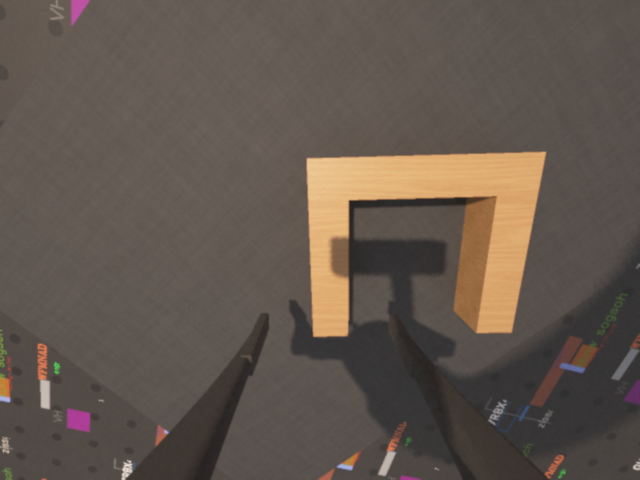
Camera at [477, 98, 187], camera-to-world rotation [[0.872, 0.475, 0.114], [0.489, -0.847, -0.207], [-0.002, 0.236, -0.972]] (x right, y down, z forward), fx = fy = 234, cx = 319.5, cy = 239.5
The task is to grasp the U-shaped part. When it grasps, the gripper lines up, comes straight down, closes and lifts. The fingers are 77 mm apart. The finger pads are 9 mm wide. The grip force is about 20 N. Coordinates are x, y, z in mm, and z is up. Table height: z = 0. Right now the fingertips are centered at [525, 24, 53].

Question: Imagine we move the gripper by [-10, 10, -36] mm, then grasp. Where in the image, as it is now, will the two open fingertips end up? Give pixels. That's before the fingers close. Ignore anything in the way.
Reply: [272, 278] and [371, 279]

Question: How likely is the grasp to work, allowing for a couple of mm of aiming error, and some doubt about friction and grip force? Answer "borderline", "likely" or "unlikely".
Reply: likely

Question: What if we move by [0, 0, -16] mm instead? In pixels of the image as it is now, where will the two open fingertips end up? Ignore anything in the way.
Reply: [274, 307] and [381, 309]

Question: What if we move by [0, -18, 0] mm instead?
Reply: [257, 341] and [373, 343]

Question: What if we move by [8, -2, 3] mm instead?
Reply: [277, 331] and [398, 333]
